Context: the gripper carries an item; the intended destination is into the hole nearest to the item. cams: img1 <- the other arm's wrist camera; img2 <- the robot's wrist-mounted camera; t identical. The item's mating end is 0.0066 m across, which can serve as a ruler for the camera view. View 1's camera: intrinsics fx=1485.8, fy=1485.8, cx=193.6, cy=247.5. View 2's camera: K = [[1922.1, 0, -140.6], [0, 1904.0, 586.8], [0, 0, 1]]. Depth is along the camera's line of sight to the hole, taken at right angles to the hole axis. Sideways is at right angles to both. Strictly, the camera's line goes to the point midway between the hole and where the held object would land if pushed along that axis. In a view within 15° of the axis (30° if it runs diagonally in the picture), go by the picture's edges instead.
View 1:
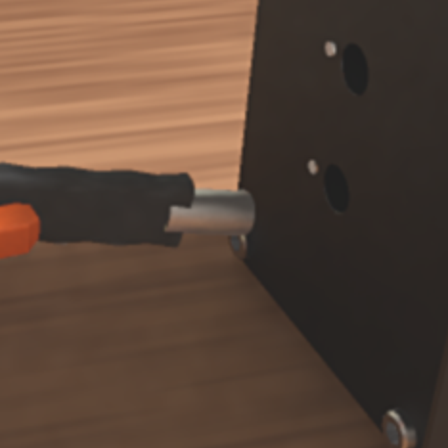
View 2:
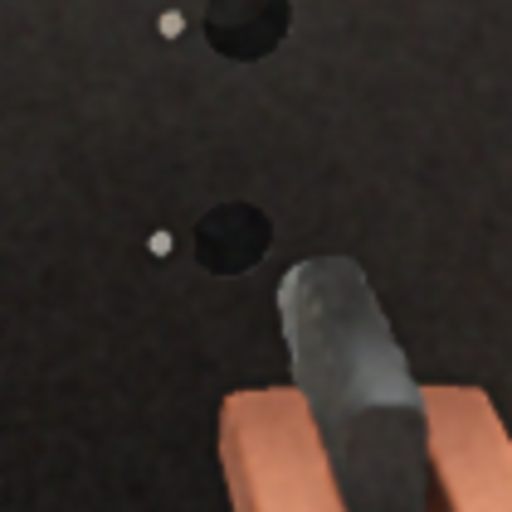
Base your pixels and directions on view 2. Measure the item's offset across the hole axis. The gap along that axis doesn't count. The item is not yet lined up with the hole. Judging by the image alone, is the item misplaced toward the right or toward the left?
Toward the right
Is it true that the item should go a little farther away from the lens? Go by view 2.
Yes
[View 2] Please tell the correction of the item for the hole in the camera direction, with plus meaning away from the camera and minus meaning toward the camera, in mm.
+0.8 mm
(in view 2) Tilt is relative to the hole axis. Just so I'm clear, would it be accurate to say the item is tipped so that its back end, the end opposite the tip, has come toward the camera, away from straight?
Yes
